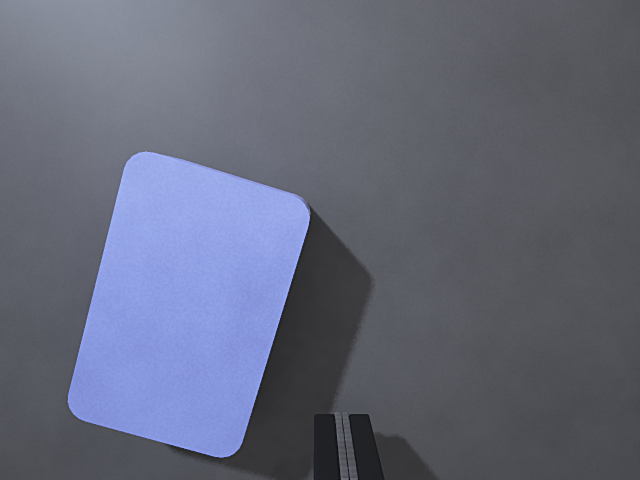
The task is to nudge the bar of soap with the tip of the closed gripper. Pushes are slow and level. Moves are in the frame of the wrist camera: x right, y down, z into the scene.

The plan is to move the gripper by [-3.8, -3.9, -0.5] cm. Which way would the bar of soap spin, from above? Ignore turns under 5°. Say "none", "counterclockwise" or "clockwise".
none

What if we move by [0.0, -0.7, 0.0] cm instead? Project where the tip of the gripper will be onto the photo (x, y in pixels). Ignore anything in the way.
[340, 417]
